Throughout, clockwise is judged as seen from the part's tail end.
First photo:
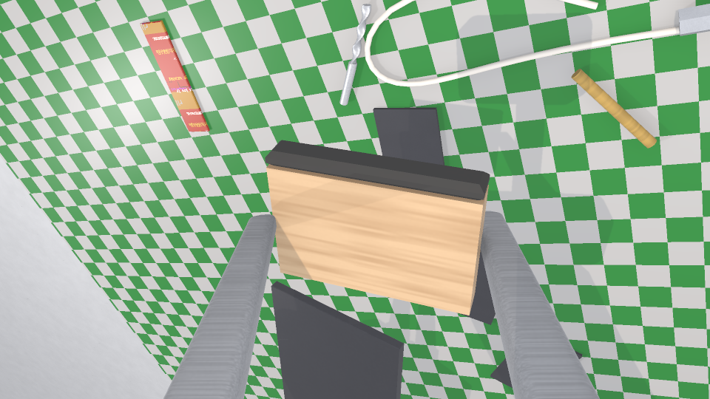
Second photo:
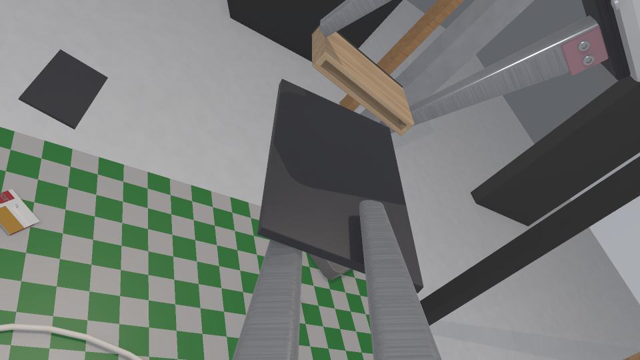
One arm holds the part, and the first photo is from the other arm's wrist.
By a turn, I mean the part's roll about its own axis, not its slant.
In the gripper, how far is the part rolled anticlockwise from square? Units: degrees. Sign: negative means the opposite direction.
-28.8
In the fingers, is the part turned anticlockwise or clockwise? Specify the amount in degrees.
clockwise, 28.8°
